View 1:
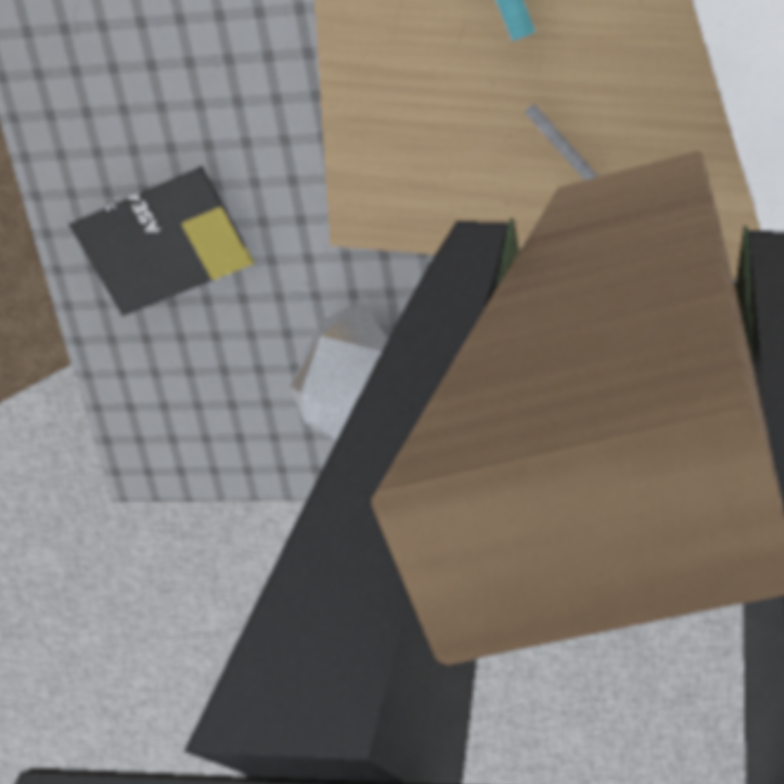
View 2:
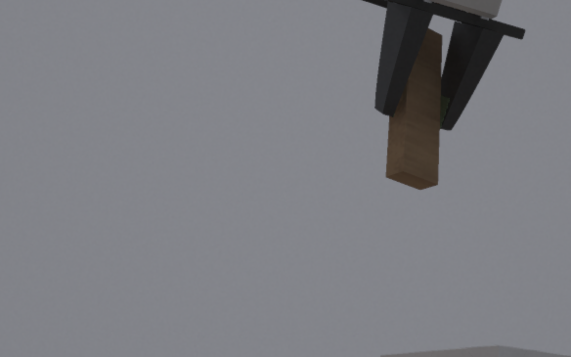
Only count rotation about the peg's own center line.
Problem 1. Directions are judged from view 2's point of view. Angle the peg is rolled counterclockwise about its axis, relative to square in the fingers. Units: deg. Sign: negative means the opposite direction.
-17
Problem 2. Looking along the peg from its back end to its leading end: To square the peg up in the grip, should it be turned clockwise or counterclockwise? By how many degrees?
clockwise, 17 degrees
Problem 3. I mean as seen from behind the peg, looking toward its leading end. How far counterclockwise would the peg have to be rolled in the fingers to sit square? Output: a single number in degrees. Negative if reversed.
-17
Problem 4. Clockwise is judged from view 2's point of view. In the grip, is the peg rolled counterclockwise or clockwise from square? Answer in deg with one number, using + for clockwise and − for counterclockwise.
17
